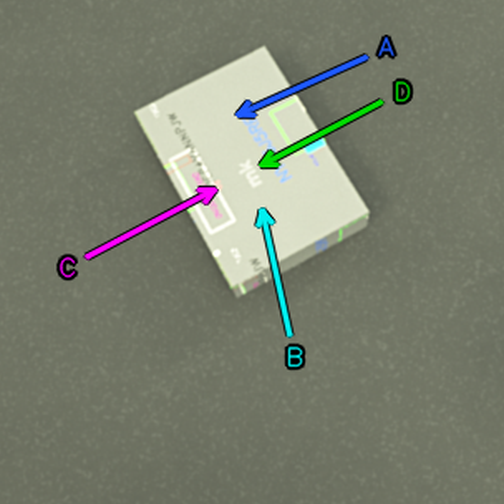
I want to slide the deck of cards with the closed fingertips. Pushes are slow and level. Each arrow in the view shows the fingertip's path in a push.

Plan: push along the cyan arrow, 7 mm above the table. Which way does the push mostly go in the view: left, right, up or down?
up

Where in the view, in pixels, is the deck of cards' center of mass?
(251, 169)

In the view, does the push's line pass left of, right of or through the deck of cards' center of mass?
Through it

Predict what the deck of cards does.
It slides along with almost no turn.
